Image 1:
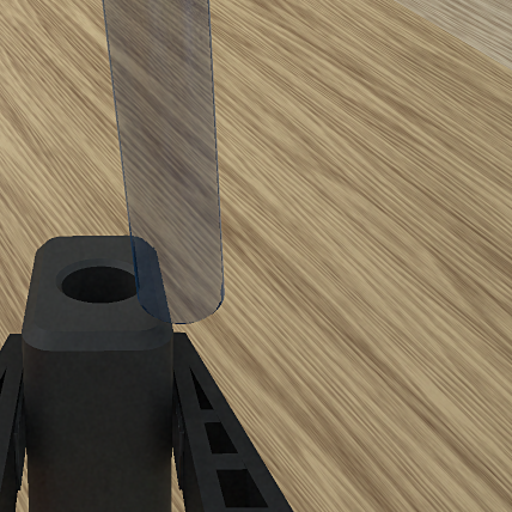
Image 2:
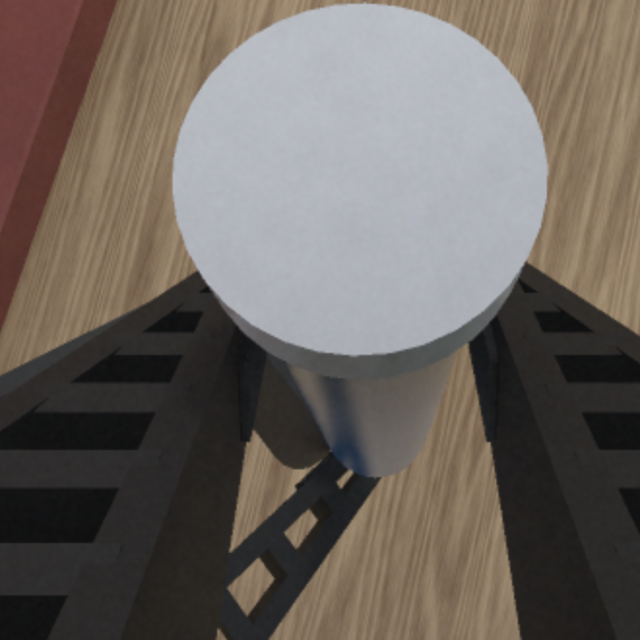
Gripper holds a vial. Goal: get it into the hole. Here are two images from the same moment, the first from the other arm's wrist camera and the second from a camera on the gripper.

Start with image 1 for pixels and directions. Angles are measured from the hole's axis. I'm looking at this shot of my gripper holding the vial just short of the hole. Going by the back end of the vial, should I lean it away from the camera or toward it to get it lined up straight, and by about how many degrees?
Away from the camera, 12.5°
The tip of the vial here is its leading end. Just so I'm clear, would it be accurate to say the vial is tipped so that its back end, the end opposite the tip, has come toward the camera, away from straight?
Yes
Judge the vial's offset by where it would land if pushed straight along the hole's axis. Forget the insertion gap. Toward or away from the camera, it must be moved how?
Away from the camera
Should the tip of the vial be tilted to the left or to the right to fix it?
The tip should be tilted to the left.
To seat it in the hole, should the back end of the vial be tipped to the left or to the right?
right
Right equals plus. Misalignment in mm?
15.9 mm
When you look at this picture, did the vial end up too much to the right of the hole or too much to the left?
right
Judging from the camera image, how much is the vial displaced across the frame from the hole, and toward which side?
15.9 mm toward the right
